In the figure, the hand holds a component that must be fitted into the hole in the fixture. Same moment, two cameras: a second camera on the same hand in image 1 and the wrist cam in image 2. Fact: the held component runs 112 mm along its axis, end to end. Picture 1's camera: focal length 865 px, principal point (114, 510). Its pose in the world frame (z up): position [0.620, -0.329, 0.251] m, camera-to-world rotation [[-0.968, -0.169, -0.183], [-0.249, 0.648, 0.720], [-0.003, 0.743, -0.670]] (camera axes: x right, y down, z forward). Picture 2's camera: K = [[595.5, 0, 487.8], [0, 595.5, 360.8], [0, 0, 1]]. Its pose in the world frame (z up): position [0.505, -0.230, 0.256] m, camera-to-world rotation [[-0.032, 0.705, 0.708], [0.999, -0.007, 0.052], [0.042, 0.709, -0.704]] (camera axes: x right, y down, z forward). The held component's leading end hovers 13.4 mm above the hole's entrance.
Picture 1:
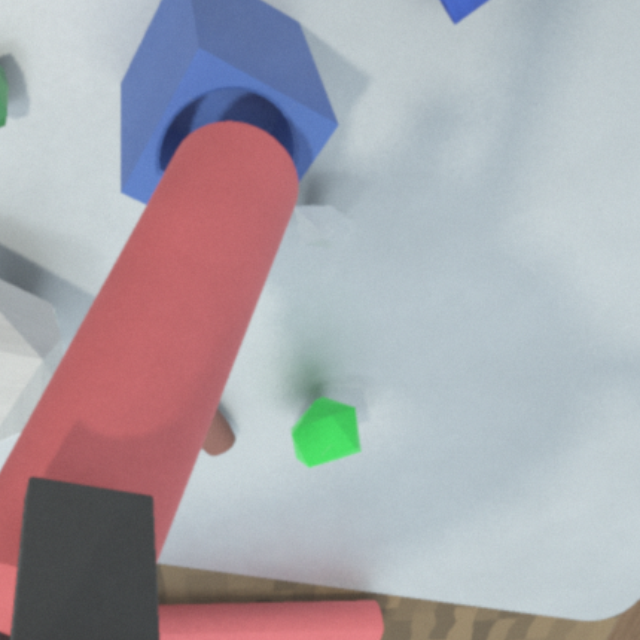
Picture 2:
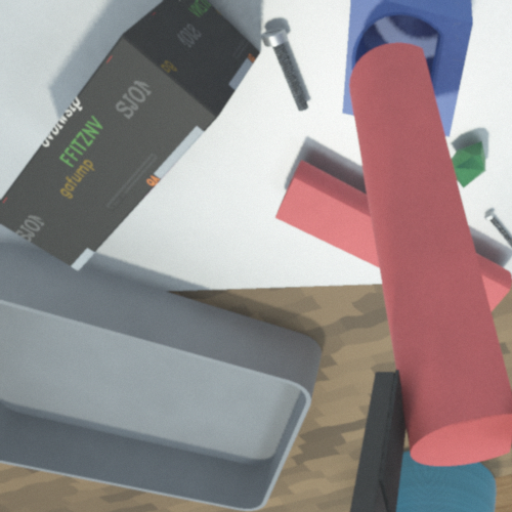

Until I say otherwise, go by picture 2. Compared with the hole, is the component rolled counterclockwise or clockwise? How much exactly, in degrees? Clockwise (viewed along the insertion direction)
counterclockwise, 14 deg
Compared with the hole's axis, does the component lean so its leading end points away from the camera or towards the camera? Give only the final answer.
towards
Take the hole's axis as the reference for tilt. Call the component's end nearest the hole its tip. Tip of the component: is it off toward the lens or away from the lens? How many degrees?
Toward the lens, 15°
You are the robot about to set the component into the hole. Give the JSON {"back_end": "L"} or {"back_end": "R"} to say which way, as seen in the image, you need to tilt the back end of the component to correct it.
{"back_end": "L"}
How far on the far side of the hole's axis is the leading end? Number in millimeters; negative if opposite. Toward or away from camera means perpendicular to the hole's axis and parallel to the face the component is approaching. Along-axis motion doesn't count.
0.3
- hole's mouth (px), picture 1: (226, 160)
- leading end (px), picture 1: (233, 184)
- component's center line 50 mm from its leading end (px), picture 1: (161, 337)
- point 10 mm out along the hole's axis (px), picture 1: (230, 181)
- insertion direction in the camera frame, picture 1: [0.00, -0.74, 0.67]
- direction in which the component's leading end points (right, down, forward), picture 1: [0.34, -0.77, 0.55]
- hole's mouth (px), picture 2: (404, 70)
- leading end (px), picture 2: (398, 87)
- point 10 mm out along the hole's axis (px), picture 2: (402, 82)
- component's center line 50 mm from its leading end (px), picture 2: (426, 217)
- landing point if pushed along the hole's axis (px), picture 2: (400, 70)
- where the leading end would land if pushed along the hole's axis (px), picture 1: (228, 155)
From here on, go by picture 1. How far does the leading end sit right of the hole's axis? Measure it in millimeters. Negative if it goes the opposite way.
0.5
